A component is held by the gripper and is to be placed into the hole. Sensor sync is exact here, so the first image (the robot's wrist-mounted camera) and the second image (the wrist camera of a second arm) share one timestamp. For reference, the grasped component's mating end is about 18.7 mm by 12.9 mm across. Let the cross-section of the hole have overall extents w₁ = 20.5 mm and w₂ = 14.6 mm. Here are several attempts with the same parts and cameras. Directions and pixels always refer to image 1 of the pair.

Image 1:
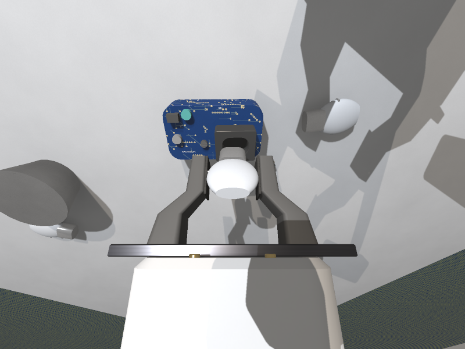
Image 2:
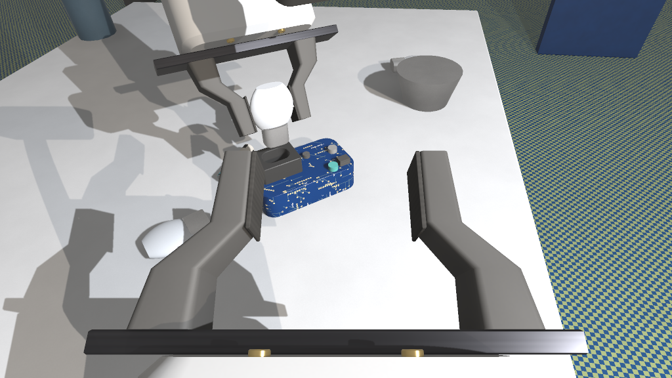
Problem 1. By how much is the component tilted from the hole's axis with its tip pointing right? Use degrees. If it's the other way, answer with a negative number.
2

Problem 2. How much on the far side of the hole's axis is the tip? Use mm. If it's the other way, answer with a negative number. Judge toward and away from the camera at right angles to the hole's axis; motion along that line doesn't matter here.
1.0

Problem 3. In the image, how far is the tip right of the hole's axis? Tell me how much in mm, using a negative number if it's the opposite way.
-2.7

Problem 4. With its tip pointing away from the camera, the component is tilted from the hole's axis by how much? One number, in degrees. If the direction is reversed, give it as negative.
0

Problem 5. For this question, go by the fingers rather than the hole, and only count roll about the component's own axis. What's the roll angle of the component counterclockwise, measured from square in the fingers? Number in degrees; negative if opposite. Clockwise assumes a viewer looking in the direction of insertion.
0

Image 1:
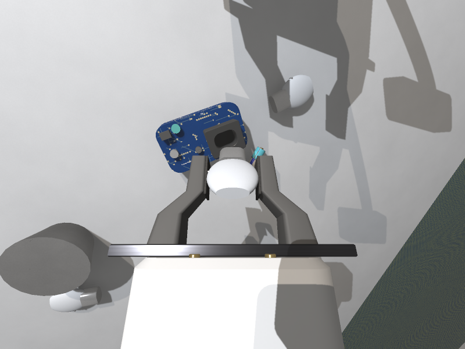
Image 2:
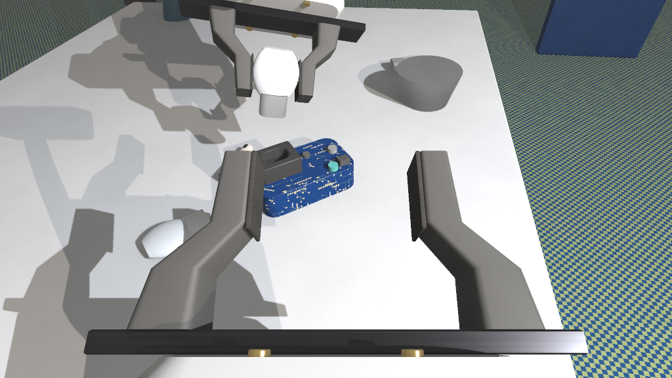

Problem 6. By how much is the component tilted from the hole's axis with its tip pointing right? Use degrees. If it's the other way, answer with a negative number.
14

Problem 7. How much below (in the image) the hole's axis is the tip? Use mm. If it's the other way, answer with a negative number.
5.0

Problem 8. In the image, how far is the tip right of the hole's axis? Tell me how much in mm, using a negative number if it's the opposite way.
-2.4

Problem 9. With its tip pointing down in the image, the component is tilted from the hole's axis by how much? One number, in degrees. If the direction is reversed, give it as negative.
-12

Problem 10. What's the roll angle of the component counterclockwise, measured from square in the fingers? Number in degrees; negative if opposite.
0

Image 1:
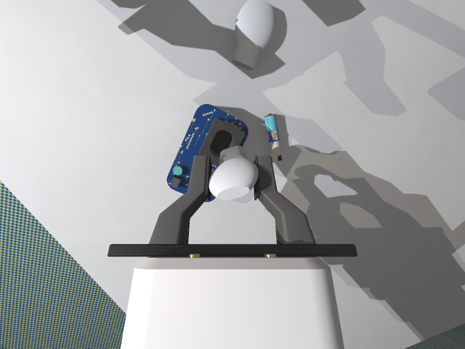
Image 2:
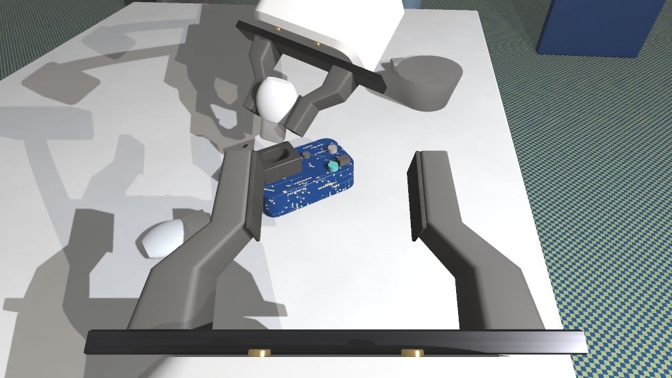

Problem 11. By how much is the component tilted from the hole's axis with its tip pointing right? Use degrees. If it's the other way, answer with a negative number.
6

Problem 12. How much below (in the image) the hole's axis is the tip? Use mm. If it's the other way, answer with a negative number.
6.6

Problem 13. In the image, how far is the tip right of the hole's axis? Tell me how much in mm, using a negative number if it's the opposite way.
7.4

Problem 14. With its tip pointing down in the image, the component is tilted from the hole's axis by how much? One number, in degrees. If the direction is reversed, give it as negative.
-15

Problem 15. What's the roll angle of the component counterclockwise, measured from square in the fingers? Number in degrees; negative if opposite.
18

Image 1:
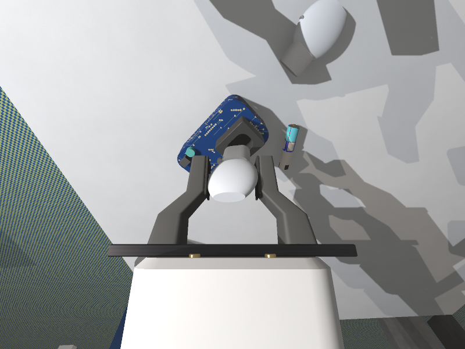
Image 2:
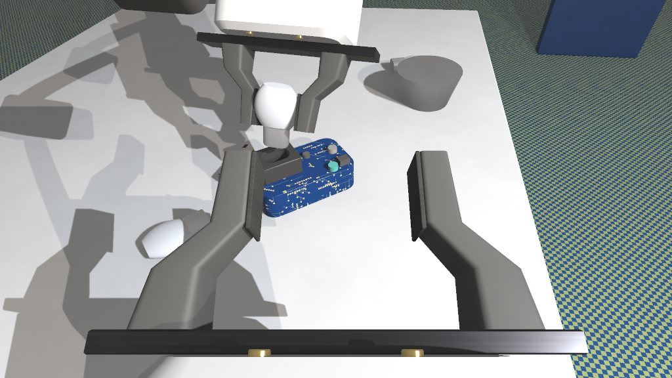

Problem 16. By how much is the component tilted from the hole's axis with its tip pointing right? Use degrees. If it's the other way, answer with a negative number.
7

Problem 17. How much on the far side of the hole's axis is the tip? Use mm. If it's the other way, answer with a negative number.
-0.3

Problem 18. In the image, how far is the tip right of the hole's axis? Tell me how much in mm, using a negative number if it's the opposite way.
-2.2

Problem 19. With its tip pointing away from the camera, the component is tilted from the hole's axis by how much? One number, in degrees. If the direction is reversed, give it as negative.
-6

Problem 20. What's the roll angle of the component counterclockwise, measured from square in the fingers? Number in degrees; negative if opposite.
11

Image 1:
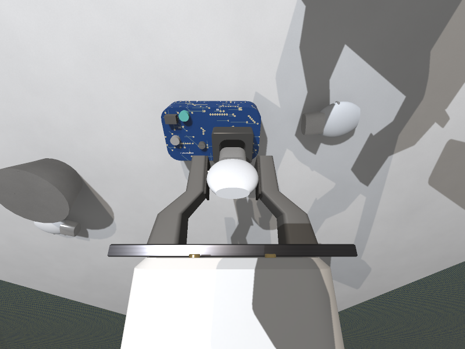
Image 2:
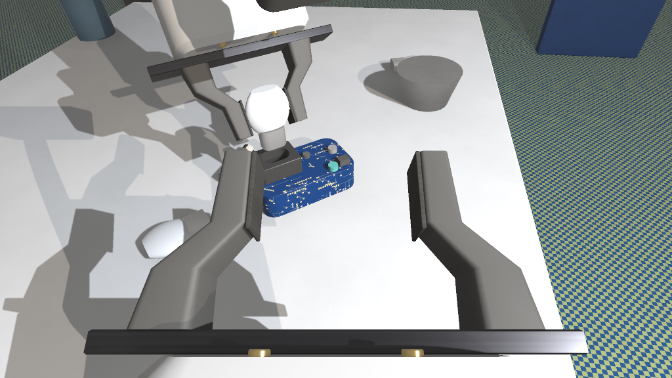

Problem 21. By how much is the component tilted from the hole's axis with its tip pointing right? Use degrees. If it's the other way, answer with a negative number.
0

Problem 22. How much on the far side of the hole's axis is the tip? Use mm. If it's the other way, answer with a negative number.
0.0

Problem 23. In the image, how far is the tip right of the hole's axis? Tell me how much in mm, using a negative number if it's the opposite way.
0.0

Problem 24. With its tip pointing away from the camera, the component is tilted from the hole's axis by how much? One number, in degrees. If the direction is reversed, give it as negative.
0

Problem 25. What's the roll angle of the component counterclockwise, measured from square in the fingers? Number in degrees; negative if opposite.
0
